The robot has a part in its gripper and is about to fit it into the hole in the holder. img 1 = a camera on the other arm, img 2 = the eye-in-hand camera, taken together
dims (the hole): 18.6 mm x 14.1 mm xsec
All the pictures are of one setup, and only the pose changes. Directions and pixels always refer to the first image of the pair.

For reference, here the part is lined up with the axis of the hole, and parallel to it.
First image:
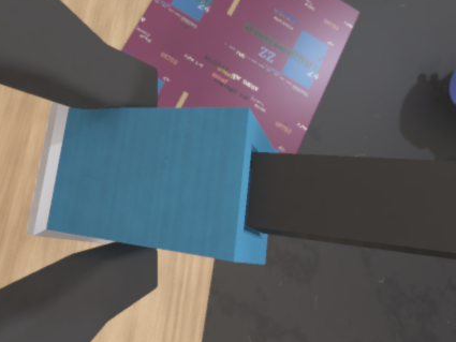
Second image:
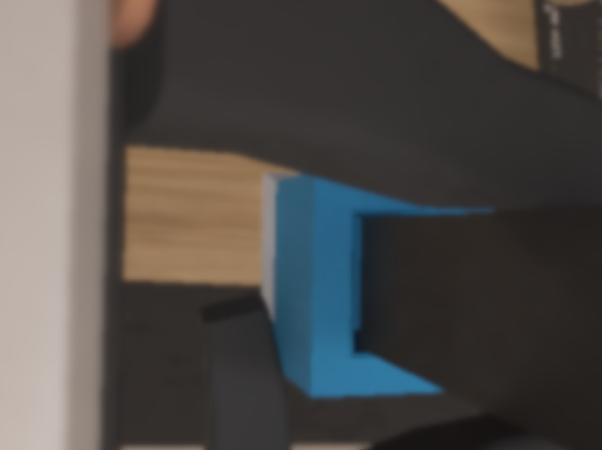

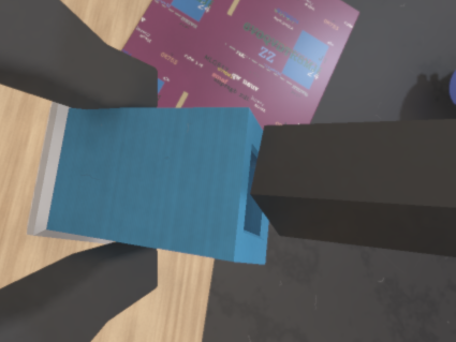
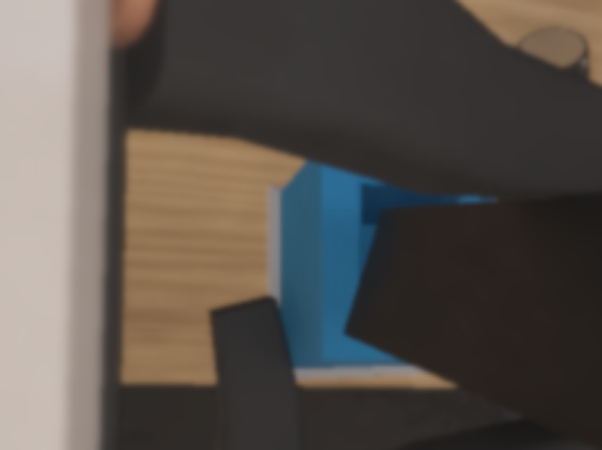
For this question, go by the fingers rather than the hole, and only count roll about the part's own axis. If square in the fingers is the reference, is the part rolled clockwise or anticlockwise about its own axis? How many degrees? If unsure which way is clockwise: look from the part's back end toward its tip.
17° clockwise
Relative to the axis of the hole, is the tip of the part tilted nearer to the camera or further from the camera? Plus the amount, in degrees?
9° further
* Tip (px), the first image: (272, 182)
